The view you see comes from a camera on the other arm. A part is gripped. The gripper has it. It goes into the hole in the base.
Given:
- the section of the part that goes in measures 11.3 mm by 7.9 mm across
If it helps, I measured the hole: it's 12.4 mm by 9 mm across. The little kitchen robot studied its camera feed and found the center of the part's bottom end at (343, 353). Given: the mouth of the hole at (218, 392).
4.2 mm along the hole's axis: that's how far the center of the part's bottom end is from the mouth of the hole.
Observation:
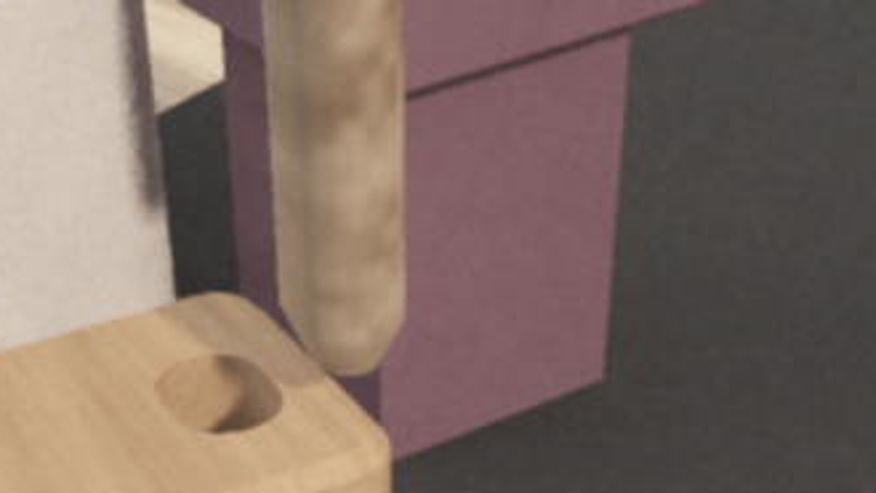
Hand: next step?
Move the part 10.0 mm left and 2.4 mm away from the camera. Then push it straight in.

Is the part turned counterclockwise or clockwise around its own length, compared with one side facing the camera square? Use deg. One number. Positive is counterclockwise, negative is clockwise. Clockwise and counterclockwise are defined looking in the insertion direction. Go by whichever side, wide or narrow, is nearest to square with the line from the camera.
26

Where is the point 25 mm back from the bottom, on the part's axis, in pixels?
(332, 29)

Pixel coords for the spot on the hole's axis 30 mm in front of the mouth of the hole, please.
(185, 15)

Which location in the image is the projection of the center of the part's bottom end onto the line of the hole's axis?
(214, 346)

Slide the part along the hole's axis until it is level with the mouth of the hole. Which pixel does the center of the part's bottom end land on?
(344, 400)
